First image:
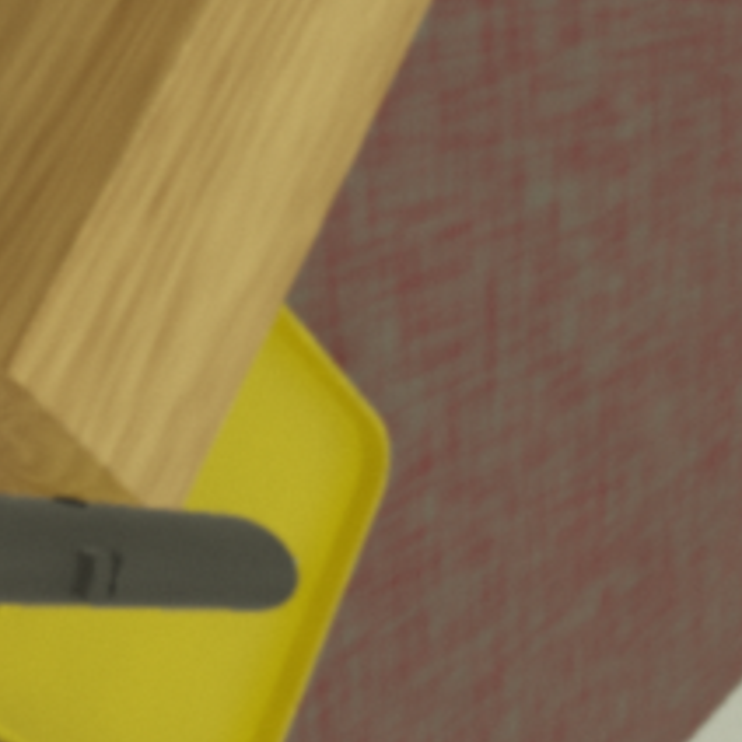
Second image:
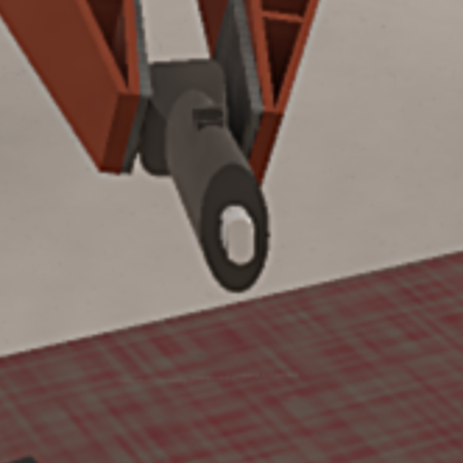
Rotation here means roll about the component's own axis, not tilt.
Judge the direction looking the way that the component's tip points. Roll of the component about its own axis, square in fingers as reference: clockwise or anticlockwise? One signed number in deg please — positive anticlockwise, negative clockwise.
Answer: -13
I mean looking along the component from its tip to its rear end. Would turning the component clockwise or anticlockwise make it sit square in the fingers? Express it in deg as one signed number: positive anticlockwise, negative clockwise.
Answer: -13
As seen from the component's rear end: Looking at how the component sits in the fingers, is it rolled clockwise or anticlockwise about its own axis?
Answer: Clockwise
